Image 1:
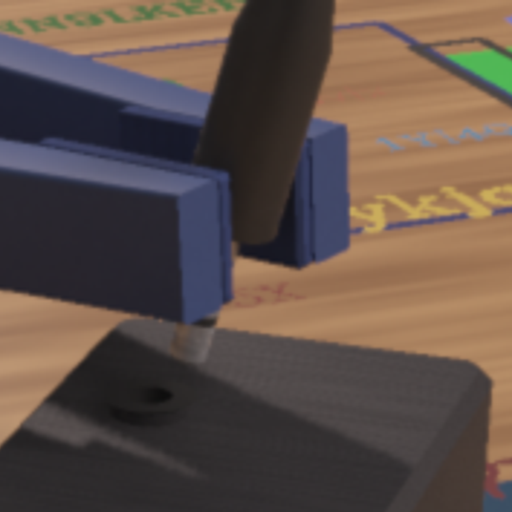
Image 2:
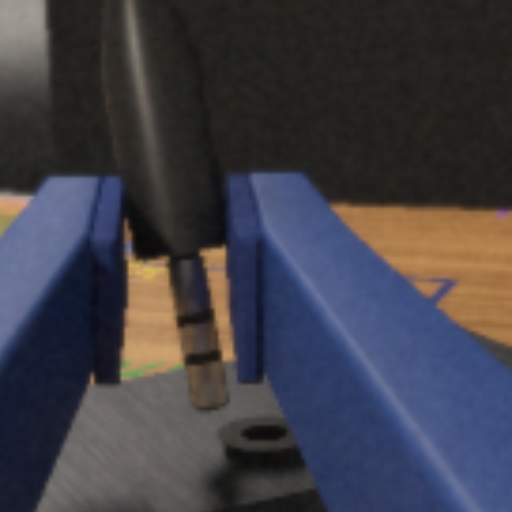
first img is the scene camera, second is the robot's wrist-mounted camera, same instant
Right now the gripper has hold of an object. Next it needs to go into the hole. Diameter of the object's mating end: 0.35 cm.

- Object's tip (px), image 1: (185, 359)
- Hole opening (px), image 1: (149, 395)
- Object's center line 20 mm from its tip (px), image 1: (245, 160)
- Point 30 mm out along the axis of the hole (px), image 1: (157, 76)
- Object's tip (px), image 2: (211, 409)
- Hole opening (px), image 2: (264, 433)
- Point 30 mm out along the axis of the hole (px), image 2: (248, 99)
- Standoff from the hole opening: 2.3 mm
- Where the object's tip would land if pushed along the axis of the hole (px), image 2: (213, 434)
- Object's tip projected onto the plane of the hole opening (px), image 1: (185, 383)
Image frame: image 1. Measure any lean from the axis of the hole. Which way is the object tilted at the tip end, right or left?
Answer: Left
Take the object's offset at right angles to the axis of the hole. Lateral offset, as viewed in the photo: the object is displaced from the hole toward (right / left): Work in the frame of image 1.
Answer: Right
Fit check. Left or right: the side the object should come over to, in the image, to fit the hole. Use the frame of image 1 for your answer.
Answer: Left
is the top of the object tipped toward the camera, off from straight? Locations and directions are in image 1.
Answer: yes
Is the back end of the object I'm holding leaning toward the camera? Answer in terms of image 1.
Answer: Yes.
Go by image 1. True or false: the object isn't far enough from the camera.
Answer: False
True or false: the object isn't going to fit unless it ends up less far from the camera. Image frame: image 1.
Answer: True
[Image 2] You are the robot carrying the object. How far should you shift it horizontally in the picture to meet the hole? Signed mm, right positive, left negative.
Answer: +4.6 mm
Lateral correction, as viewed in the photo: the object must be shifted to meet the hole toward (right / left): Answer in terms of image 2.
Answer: Right
